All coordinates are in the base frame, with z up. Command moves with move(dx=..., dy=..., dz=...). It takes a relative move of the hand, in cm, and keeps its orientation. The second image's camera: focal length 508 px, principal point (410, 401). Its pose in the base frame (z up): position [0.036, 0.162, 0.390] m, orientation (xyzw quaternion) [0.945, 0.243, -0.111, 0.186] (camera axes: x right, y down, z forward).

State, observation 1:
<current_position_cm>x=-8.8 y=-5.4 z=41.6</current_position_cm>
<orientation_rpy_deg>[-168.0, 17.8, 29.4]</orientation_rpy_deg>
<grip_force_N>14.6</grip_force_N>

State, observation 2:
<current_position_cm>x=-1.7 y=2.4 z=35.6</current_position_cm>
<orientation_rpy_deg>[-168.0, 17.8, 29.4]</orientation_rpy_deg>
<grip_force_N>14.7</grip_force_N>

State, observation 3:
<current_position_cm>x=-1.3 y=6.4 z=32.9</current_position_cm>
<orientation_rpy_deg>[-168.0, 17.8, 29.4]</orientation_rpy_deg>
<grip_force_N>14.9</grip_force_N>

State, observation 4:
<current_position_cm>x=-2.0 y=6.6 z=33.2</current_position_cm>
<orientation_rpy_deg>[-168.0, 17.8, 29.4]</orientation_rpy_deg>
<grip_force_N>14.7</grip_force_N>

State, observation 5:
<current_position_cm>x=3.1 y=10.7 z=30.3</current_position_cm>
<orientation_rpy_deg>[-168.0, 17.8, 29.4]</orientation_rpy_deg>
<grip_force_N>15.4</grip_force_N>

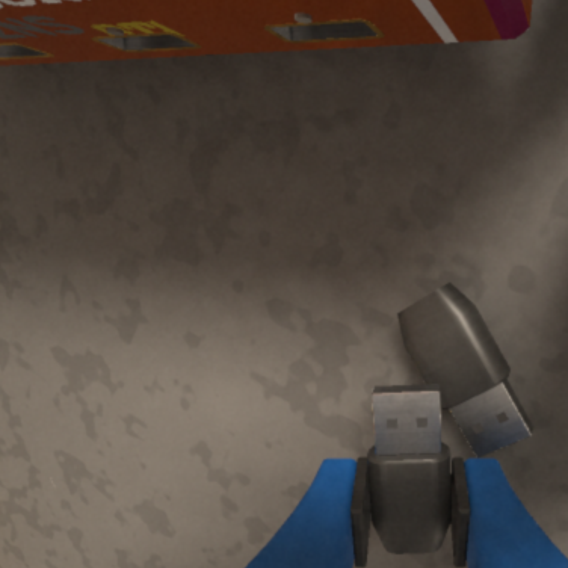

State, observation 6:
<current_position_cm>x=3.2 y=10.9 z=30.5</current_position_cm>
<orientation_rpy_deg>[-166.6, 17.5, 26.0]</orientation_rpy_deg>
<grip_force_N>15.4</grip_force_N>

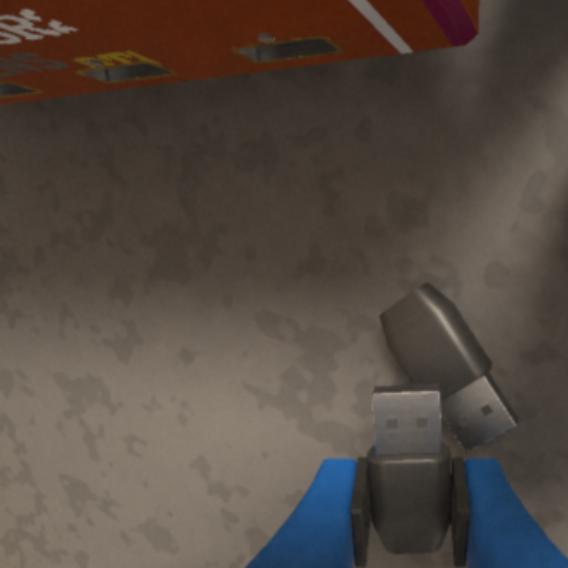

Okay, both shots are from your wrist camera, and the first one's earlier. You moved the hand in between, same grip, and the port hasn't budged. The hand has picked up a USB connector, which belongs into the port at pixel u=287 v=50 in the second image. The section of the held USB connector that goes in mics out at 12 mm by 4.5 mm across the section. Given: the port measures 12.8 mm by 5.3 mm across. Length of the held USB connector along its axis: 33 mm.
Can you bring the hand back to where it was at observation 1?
move(dx=-12.0, dy=-16.3, dz=11.1)
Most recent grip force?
15.4 N
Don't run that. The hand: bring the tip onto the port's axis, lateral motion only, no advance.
move(dx=-1.1, dy=-0.6, dz=1.1)
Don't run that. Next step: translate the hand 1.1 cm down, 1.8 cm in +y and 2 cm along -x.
move(dx=-2.0, dy=1.8, dz=-1.1)
